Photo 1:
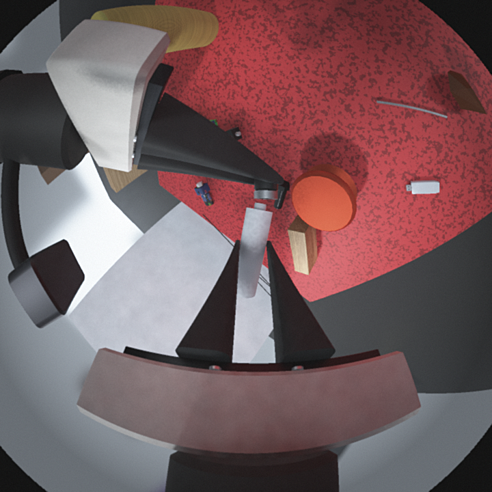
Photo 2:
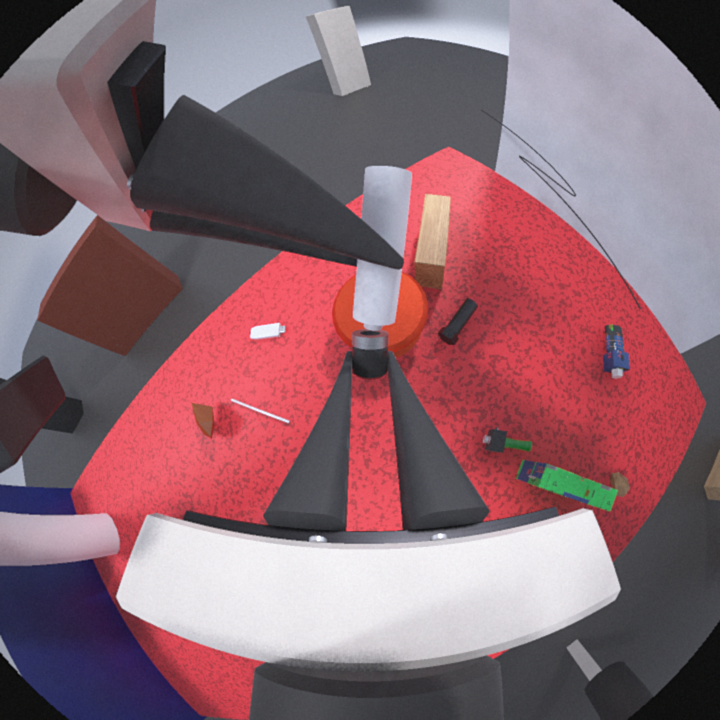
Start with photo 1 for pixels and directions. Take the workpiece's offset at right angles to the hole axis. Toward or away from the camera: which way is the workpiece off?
Toward the camera

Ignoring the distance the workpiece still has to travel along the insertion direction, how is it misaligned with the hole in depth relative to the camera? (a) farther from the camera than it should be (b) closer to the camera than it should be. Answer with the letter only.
b

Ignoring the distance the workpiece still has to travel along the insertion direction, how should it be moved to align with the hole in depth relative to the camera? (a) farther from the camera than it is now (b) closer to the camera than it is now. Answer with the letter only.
a

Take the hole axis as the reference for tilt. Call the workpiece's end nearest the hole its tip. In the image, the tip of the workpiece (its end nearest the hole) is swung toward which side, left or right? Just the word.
right

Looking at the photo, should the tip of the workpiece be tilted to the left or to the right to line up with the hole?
To the left.

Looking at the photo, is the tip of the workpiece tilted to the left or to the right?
To the right.

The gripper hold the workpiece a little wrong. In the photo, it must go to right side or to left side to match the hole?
Right side

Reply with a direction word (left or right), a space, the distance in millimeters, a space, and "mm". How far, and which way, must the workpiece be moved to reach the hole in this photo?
right 4.1 mm
